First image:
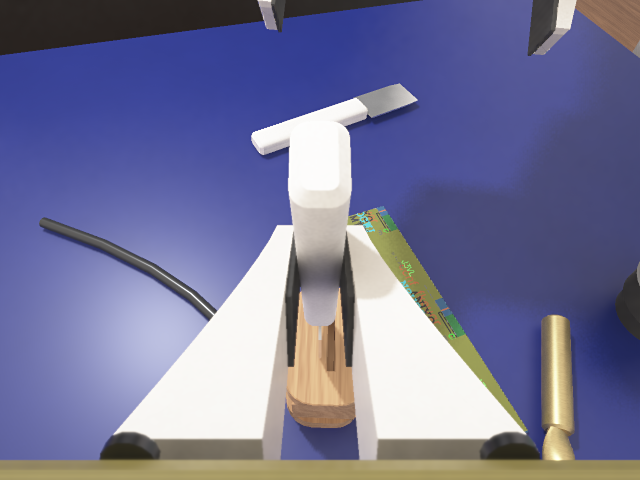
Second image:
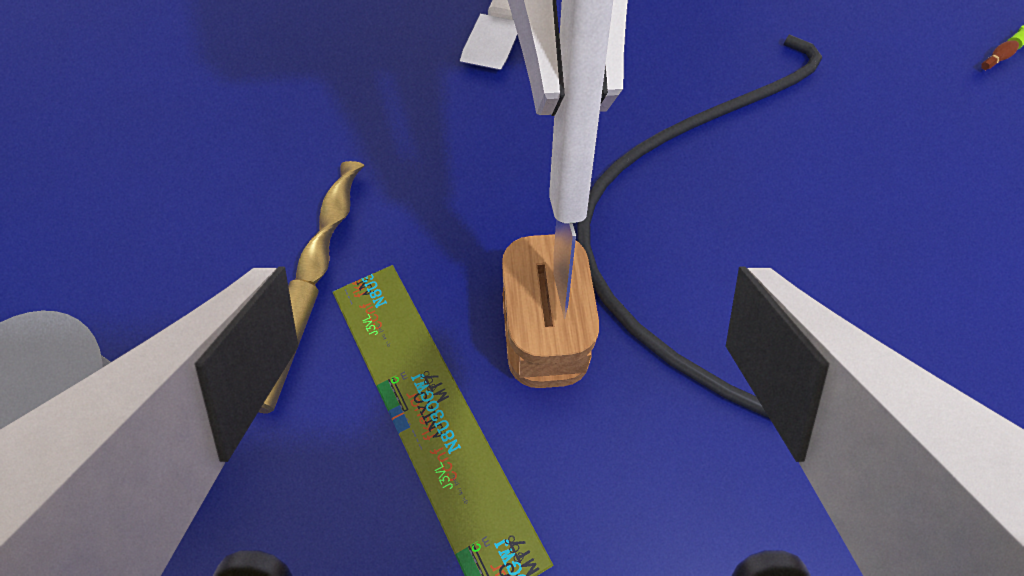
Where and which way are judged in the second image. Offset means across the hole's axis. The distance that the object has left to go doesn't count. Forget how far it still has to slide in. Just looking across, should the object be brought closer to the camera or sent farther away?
farther away
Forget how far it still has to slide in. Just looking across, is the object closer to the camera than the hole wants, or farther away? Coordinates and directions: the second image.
closer
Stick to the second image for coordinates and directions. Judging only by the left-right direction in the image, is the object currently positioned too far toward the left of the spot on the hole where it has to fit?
No
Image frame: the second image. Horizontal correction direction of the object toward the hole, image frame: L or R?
L
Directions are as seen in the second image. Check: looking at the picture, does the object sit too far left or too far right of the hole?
Too far right
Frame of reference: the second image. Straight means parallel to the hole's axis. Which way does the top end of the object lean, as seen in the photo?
Left
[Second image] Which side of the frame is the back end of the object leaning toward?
Left
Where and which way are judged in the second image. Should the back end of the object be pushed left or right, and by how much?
Right, 2°
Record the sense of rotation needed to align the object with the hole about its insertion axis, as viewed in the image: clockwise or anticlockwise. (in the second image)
clockwise
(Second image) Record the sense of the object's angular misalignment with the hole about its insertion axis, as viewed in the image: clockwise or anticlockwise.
anticlockwise
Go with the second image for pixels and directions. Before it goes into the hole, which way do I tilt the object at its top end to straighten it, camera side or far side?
Camera side
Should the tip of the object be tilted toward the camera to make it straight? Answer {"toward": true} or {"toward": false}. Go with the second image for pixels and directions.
{"toward": false}
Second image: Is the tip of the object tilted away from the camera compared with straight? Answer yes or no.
no
